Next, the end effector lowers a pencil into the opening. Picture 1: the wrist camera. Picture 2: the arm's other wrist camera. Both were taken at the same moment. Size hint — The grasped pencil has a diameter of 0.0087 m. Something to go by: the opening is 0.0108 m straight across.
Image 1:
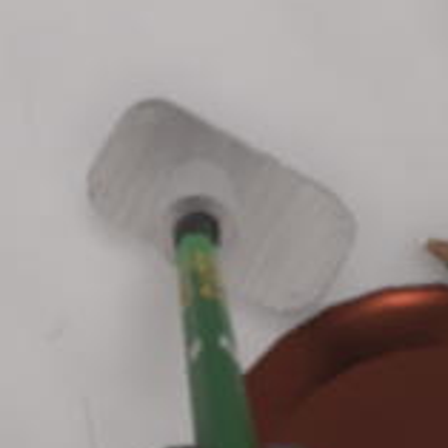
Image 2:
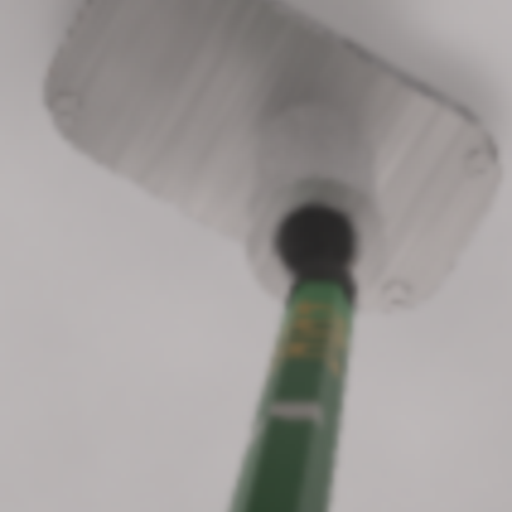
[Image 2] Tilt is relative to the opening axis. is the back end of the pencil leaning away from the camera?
no
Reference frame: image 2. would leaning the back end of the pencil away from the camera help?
yes
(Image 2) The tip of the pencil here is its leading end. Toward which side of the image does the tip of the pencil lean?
Right
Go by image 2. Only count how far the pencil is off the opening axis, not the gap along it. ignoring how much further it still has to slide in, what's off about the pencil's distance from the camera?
it's too far
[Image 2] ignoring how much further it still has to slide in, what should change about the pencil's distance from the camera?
make it closer
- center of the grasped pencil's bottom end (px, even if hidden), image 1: x=192, y=231
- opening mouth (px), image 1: x=197, y=235
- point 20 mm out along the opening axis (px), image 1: x=197, y=258
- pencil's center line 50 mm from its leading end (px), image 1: x=207, y=324
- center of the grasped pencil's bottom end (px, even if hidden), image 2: x=324, y=288
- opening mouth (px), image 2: x=316, y=244
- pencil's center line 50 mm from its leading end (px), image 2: x=301, y=400
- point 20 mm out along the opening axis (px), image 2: x=317, y=292
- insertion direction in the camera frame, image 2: [0.11, -0.12, 0.99]
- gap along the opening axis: 8.9 mm
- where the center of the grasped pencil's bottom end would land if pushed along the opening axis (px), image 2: x=323, y=267
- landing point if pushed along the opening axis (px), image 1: x=192, y=221
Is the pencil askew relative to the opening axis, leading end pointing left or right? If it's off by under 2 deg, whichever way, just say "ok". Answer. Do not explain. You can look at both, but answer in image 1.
left
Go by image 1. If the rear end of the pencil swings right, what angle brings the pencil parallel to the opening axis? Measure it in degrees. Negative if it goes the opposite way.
-3
